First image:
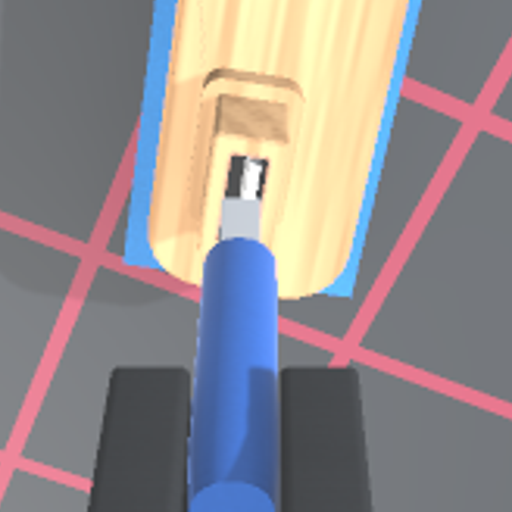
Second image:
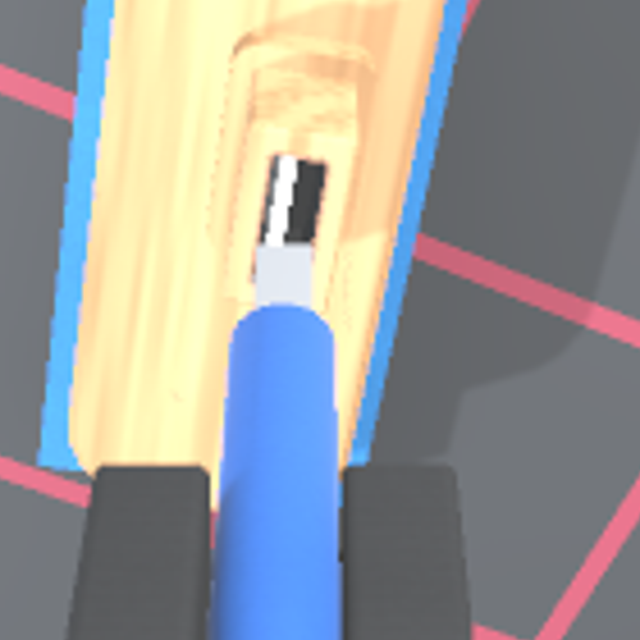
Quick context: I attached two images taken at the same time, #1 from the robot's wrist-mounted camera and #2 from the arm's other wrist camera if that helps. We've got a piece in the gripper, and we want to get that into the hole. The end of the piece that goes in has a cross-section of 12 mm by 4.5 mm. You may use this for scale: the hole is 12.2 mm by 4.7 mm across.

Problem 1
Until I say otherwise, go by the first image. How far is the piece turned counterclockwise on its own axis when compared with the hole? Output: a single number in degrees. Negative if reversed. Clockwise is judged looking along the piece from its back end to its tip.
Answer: 10
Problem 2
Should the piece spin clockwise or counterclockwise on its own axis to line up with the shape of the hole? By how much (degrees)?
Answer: clockwise, 10°
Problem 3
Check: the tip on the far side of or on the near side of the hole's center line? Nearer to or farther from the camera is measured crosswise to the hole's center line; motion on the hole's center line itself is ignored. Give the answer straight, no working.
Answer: near side
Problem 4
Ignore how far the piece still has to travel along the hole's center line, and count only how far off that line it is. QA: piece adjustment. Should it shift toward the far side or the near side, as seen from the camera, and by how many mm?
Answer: Far side, 1.2 mm
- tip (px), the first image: (242, 242)
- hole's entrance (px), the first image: (242, 201)
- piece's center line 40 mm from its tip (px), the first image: (235, 446)
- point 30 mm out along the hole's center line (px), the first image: (238, 325)
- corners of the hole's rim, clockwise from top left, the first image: (231, 153), (269, 159), (253, 246), (216, 240)
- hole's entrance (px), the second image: (289, 224)
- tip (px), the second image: (285, 310)
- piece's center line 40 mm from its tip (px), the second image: (276, 607)
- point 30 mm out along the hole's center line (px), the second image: (283, 405)
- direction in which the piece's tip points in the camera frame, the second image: [0.00, -0.58, 0.82]
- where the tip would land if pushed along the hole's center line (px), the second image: (287, 236)
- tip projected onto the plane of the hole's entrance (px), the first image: (243, 192)
